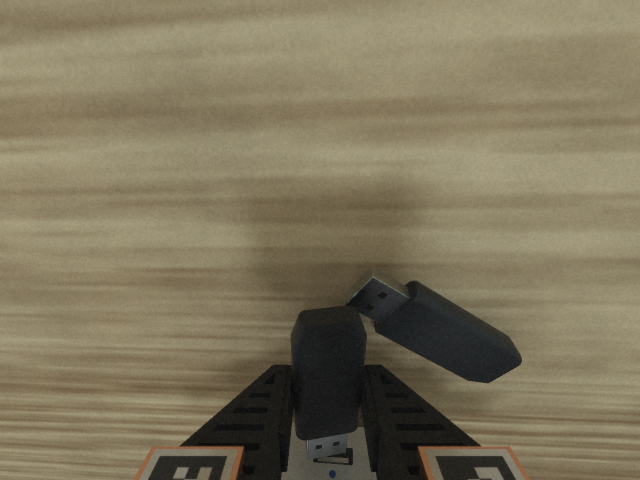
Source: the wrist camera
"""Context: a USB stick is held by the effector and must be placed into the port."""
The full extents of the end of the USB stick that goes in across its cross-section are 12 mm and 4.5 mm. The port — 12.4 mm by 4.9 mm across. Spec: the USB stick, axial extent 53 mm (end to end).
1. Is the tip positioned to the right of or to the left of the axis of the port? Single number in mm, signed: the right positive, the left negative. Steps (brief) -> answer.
Tip at (325, 449), port at (333, 455)
Gap along the axis ≈ 3.2 mm
Pushed straight in, it lands at (325, 454)
Its miss has a component of 7.3 px to the left
Scale that way ≈ 3.19 px/mm
Offset = 7.3 / 3.19 = 2.3 mm
Answer: -2.3

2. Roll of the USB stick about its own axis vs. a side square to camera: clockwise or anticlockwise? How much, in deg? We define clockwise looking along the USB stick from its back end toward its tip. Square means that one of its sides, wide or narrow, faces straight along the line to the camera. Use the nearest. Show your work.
Across its tip, its midline runs from (306, 452) to (344, 445)
Square to the camera, that would run from (306, 448) to (345, 449)
So it's rolled about 13° anticlockwise
Answer: 13° anticlockwise

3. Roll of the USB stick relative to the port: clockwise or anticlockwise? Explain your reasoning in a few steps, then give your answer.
Across its tip, its midline runs from (306, 452) to (344, 445)
Matched to the port, that would run from (306, 447) to (345, 450)
So it's rolled about 14° anticlockwise
Answer: anticlockwise

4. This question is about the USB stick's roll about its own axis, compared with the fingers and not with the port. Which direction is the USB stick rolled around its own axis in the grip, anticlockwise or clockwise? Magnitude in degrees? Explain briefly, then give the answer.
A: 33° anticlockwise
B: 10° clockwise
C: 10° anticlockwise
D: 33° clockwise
Across its tip, its midline runs from (306, 452) to (344, 445)
Square in the fingers, that would run from (306, 448) to (345, 449)
So it's rolled about 10° anticlockwise
Answer: C

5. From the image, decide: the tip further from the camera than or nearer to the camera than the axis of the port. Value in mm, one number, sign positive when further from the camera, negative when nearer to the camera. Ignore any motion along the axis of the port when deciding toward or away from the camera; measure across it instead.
+0.2

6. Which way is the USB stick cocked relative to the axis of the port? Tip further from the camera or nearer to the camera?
nearer

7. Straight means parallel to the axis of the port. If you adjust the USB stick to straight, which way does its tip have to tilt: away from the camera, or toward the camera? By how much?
Away from the camera, 6 degrees

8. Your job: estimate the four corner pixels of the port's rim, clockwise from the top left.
(314, 445), (352, 448), (353, 465), (312, 462)

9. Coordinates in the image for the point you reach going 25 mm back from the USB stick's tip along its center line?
(327, 394)

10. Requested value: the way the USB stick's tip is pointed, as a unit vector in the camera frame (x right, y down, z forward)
[-0.01, 0.89, 0.46]
